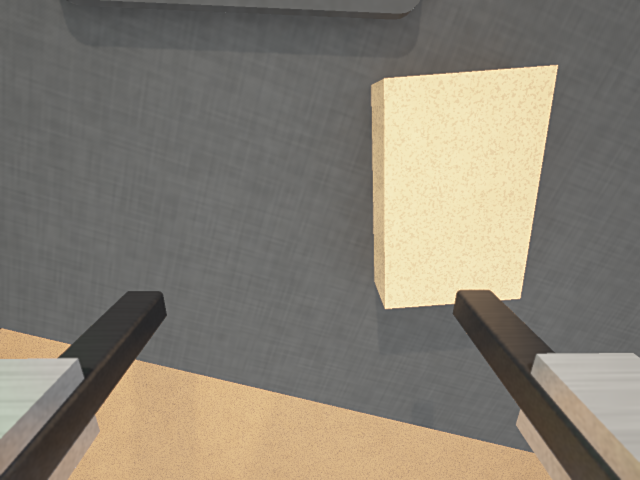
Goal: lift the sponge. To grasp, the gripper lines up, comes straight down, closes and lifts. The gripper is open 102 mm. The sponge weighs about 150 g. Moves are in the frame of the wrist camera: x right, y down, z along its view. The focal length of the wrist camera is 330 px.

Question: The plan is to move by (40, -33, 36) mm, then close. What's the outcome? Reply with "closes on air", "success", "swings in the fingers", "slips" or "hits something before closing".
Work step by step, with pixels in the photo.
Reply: Open fingertips: (290, 216) and (509, 217)
Their height above the table: 20 mm
Way in: a finger hits the sponge at (519, 233).
Answer: hits something before closing
